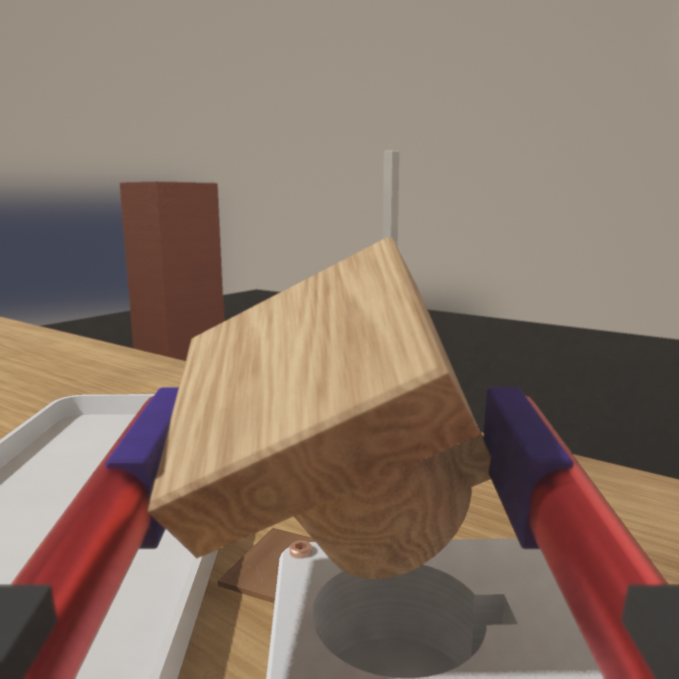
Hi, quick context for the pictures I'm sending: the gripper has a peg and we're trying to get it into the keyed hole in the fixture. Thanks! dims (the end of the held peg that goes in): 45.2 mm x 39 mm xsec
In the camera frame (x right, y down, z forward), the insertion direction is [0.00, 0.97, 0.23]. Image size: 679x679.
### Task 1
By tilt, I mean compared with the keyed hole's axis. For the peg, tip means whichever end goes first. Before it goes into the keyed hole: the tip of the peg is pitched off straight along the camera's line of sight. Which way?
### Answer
Away from the lens
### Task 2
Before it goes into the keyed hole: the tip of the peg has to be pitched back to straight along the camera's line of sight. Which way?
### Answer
Toward the lens
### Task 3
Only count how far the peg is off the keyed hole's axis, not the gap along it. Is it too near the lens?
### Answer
No
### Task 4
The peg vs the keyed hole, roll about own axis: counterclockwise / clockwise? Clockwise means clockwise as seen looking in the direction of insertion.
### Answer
Clockwise
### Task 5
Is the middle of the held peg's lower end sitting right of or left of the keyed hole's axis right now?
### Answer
Left
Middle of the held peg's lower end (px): (395, 505)
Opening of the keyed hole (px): (398, 611)
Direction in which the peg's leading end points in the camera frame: [0.46, 0.74, 0.49]
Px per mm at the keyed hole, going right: 4.4
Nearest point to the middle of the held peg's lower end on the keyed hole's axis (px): (400, 531)
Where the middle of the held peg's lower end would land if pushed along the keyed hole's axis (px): (393, 580)
